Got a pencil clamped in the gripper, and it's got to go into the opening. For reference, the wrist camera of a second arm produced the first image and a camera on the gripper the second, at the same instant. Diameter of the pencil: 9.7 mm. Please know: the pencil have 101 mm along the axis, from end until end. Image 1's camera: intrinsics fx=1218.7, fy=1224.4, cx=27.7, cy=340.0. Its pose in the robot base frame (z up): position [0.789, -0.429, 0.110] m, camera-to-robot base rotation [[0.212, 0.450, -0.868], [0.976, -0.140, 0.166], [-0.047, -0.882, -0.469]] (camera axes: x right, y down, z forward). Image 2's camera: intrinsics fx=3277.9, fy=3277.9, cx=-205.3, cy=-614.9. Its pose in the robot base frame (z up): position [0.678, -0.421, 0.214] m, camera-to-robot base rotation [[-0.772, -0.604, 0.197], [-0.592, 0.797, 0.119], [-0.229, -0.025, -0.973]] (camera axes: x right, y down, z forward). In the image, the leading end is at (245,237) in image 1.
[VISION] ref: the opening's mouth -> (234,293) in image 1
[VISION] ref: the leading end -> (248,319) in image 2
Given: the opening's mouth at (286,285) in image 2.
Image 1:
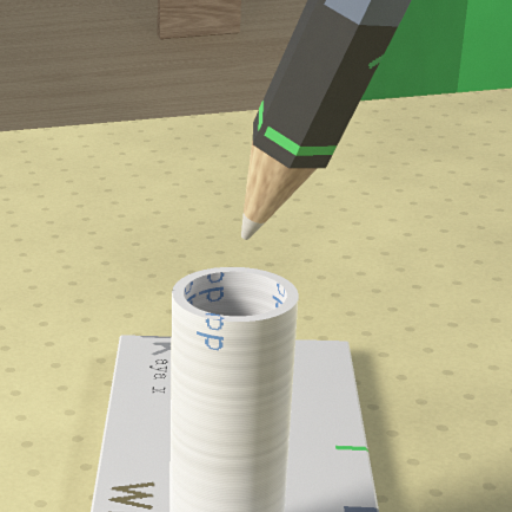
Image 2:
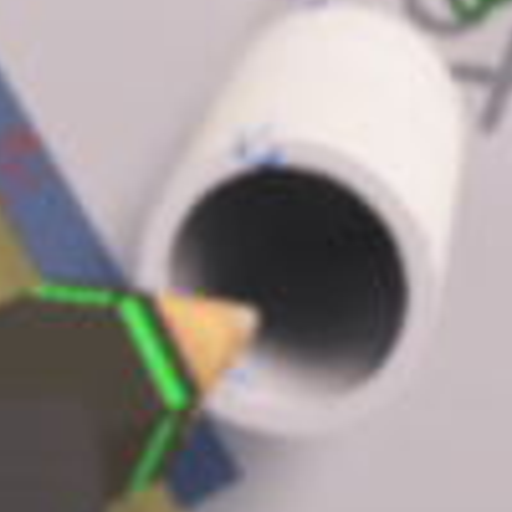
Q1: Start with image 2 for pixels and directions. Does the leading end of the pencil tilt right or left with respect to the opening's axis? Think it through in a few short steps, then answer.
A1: Leading end at (248,319)
10 mm back along its center line: (145,363)
If it were straight, that would be at (227,374)
The difference has a component of 84.4 px left
At about 21.88 px/mm, that's 84.4 / 21.88 = 3.9 mm
Its tail end leans asin(3.9 / 10) = 23° that way, so its leading end points right
Answer: right

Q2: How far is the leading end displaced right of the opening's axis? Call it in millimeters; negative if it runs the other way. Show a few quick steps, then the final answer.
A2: Leading end at (248,319), opening at (286,285)
Gap along the axis ≈ 7.6 mm
Pushed straight in, it lands at (262,281)
Its miss has a component of 24.0 px left
Scale that way ≈ 19.86 px/mm
Offset = 24.0 / 19.86 = 1.2 mm
Answer: -1.2
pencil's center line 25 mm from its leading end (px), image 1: (333,51)
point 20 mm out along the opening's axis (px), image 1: (240,132)
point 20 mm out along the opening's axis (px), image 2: (249,393)
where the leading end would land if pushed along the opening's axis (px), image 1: (242,296)

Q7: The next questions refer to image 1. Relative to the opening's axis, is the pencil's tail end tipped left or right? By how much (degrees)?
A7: right, 19°

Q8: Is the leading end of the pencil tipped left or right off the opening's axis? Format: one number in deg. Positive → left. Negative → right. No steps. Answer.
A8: 19
